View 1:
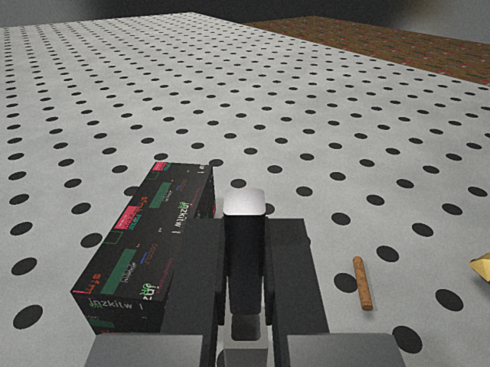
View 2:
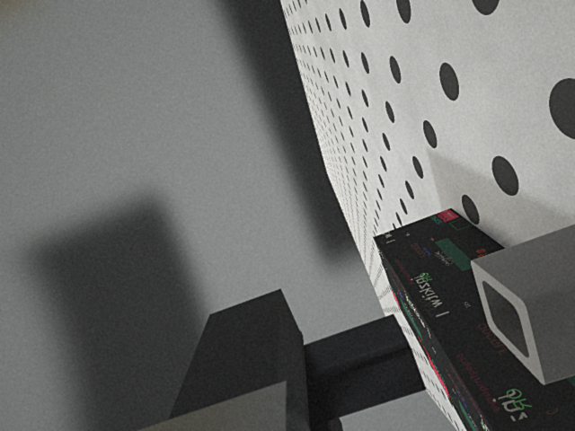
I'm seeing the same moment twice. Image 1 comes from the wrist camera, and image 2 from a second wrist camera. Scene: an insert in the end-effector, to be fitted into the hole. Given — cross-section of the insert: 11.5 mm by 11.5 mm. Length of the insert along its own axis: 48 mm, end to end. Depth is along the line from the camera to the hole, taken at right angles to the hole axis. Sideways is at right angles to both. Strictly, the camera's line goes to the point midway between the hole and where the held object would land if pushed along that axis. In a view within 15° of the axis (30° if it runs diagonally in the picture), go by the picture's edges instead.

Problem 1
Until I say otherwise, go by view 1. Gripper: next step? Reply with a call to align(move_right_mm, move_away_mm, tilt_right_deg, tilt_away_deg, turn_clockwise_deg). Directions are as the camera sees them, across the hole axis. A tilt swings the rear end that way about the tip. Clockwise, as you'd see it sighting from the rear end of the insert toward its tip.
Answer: align(0.1, 0.1, 0, 0, 0)
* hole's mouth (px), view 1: (245, 326)
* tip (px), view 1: (245, 300)
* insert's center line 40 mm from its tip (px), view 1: (244, 222)
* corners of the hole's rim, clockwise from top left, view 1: (231, 312), (259, 312), (260, 340), (230, 341)
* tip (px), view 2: (409, 349)
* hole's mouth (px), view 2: (504, 317)
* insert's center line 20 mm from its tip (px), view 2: (313, 381)
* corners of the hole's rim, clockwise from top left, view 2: (480, 276), (517, 308), (531, 363), (493, 324)
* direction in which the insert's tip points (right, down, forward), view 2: [0.92, -0.36, -0.11]
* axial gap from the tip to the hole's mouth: 18.9 mm
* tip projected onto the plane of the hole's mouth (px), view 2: (504, 318)
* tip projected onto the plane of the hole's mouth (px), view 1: (245, 326)
